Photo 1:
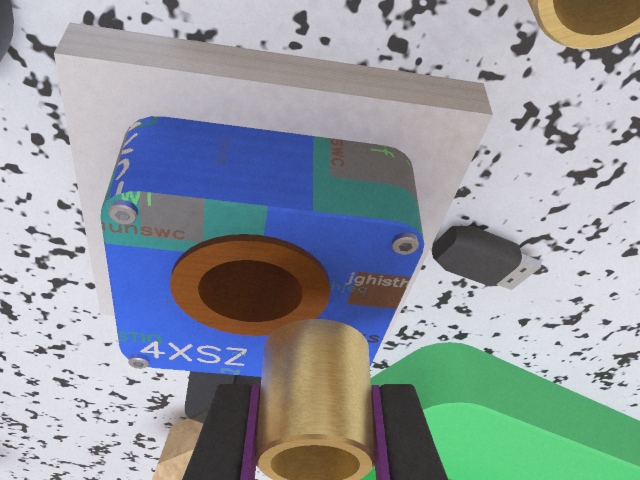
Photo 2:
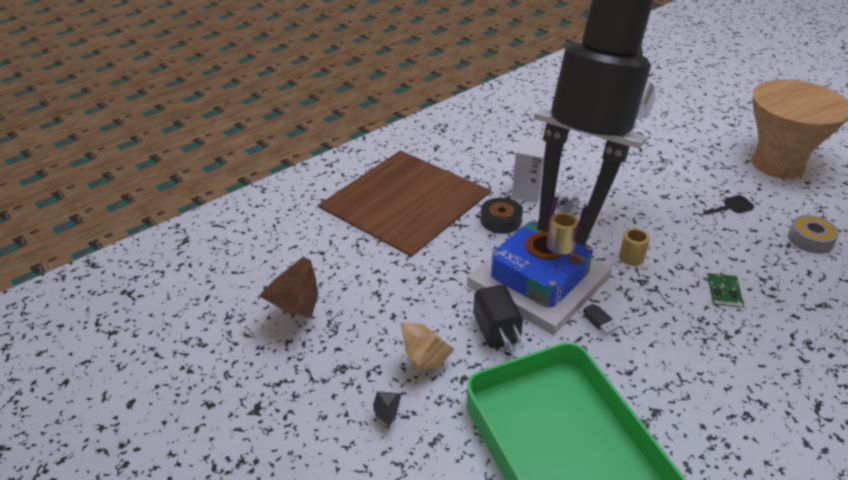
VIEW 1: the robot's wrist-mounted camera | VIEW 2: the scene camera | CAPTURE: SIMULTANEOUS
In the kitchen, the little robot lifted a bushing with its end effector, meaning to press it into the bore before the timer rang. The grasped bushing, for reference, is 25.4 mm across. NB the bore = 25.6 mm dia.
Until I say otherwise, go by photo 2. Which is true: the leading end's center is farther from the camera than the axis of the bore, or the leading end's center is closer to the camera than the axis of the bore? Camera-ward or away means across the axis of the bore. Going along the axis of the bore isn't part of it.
Closer
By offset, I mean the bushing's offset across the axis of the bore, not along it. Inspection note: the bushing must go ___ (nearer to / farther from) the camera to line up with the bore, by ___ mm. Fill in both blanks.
Farther from, 12 mm
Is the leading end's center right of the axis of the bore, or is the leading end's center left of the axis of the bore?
Right
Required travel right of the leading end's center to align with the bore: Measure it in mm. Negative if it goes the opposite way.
-13
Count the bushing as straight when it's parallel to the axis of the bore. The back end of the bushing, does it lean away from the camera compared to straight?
Yes
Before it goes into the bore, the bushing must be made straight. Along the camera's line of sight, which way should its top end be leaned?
Toward the camera
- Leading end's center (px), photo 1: (316, 350)
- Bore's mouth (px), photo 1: (250, 293)
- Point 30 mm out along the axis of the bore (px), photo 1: (240, 407)
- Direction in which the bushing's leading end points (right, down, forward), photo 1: [0.01, -0.72, 0.69]
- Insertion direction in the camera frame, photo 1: [0.00, -0.76, 0.65]
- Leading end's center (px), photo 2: (560, 245)
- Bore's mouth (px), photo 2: (546, 244)
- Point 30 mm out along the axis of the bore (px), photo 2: (549, 219)
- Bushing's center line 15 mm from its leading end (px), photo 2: (562, 232)
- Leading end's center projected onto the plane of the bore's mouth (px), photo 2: (559, 255)
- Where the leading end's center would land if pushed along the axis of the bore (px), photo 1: (316, 310)
